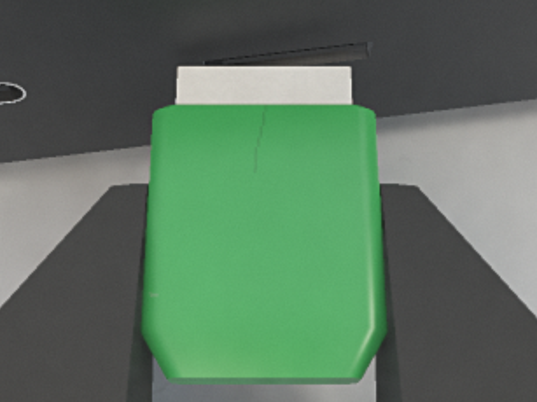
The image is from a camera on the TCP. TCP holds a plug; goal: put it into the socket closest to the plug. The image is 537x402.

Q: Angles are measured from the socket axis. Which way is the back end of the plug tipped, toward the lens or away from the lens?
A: Toward the lens

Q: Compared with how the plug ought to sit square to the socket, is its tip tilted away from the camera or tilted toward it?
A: Away from the camera

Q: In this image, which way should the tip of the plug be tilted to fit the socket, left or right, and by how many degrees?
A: Left, 7 degrees

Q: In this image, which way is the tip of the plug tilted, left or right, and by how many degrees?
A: Right, 7 degrees

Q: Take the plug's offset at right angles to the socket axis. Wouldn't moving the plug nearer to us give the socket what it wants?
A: No

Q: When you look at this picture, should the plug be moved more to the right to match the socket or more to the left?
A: right
